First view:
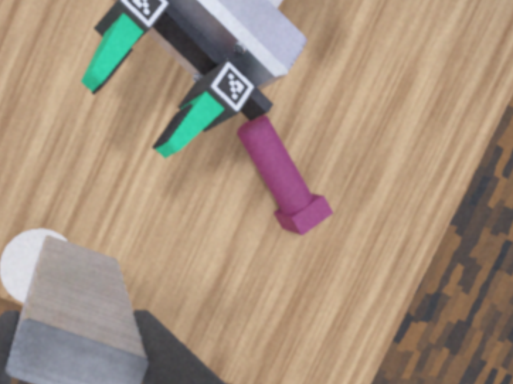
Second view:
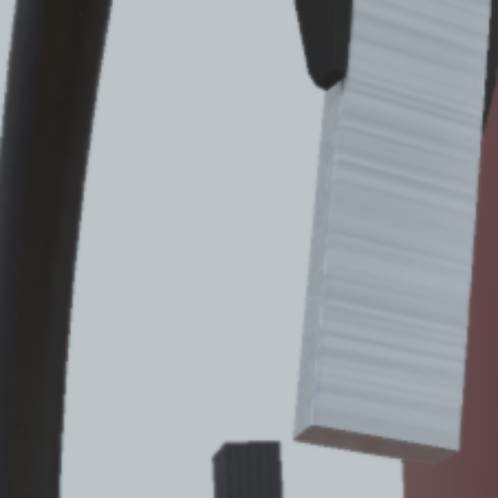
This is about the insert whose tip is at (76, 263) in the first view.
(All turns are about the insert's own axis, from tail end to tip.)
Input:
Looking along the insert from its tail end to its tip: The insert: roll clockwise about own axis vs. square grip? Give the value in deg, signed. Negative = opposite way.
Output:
20
